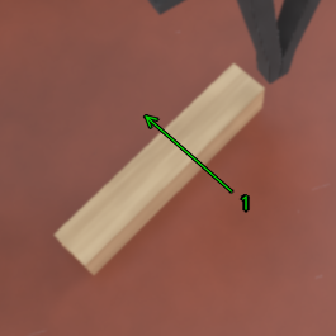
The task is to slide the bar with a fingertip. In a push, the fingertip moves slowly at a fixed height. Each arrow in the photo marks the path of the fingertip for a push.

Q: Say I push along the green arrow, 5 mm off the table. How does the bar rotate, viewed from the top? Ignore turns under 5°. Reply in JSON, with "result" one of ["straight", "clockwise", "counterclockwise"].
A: {"result": "counterclockwise"}
